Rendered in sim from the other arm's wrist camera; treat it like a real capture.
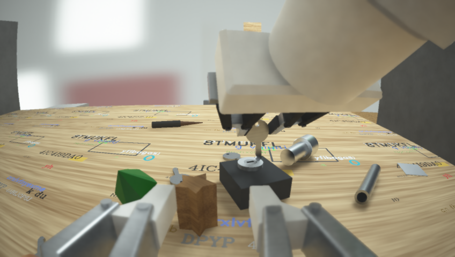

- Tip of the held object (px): (257, 160)
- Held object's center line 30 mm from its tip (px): (257, 131)
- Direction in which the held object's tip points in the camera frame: [0.07, 0.96, 0.28]
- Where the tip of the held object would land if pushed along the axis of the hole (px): (257, 160)
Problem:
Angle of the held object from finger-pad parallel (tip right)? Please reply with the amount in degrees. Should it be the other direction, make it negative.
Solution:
5
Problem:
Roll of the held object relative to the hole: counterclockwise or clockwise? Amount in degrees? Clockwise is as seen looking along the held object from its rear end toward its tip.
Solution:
Unclear from this view: probably between 37° clockwise and 29° counterclockwise. I'd look again from closer, or from another side.
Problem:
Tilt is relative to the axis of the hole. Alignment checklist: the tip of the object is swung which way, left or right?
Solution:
right
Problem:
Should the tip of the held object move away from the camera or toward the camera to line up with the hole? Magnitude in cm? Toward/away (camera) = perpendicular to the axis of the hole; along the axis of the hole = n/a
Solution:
Unclear from this view: probably between 0.70 cm toward and 0.40 cm away. A closer look or another angle would help.
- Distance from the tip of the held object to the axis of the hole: 0.79 cm
